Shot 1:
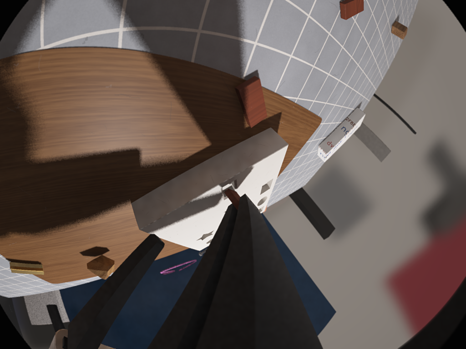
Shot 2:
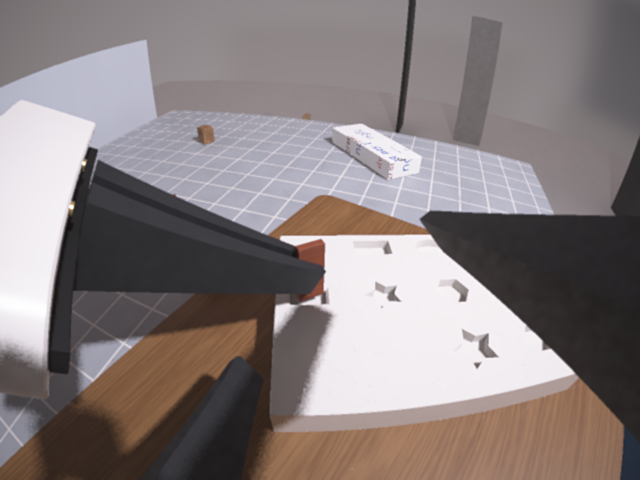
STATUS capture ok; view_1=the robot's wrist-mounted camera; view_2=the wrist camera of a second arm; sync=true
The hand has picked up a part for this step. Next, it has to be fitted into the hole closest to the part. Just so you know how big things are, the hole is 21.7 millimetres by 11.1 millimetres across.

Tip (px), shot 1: (230, 191)
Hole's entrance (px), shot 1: (229, 190)
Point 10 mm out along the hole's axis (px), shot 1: (236, 200)
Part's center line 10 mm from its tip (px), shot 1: (237, 200)
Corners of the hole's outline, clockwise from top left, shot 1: (222, 188), (235, 181), (236, 192), (225, 198)
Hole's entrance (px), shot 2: (308, 295)
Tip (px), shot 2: (310, 295)
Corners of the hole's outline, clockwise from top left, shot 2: (289, 289), (325, 288), (326, 302), (289, 303)
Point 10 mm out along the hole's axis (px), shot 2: (308, 284)
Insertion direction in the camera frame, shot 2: [-0.02, 0.79, 0.61]
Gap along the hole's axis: 0.4 mm
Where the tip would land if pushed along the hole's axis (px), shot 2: (310, 295)
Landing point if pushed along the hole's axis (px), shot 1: (229, 191)

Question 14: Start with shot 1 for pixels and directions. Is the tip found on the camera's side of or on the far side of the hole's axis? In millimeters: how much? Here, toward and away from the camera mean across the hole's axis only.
Far side, 1.3 mm

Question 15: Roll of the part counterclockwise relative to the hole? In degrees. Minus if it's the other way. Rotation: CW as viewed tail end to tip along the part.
24.5

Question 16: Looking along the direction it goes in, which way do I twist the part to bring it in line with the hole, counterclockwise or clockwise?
Twist it 24.5° clockwise.
